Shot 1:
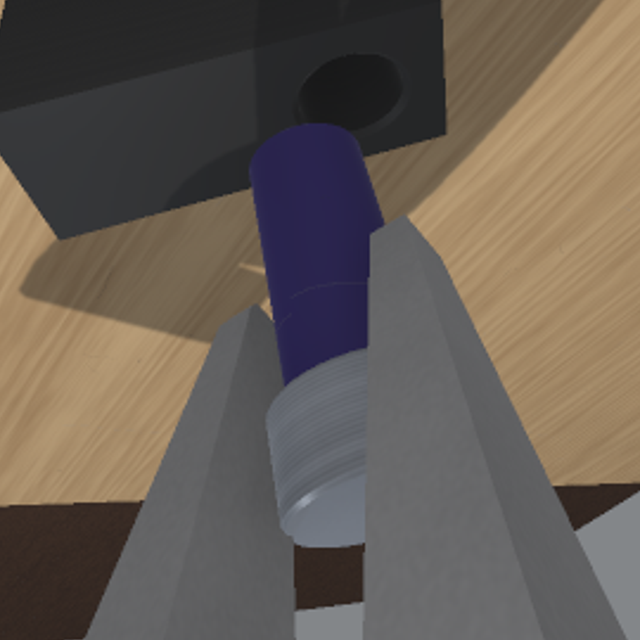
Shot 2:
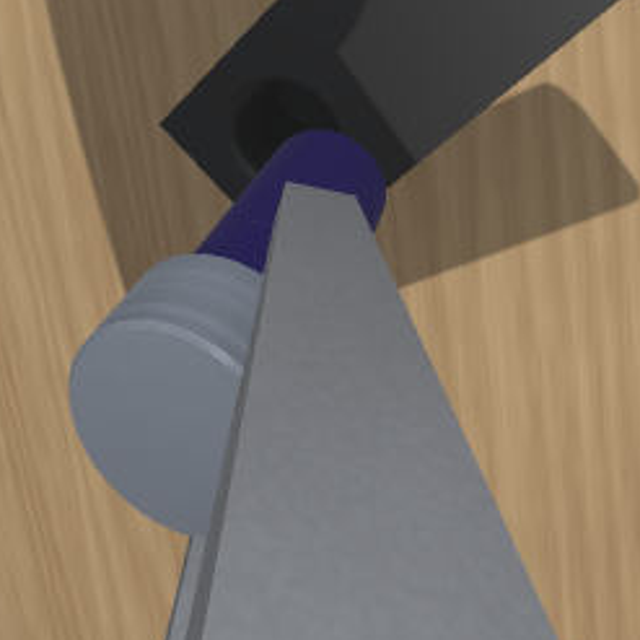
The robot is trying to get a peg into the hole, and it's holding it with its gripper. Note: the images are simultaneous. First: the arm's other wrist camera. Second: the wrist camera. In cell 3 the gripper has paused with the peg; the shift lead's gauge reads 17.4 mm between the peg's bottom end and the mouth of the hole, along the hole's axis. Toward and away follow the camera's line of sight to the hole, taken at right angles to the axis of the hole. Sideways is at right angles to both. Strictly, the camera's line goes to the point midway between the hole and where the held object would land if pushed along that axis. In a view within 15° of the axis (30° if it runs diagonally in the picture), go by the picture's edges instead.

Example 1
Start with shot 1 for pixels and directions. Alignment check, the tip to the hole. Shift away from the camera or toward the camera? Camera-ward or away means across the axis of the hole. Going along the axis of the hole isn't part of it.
Away

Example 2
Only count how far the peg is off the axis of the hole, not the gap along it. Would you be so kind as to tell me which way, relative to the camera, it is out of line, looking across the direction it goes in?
Toward the camera

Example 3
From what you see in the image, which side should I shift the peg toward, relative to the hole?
The right

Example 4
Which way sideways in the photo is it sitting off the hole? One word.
left
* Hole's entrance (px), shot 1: (353, 99)
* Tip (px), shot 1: (304, 158)
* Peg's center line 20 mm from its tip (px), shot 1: (331, 269)
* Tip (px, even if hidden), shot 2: (328, 182)
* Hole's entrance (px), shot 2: (283, 137)
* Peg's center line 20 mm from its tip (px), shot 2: (281, 259)
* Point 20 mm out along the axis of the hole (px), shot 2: (237, 192)
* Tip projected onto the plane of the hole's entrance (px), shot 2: (359, 133)
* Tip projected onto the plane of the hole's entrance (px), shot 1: (286, 84)
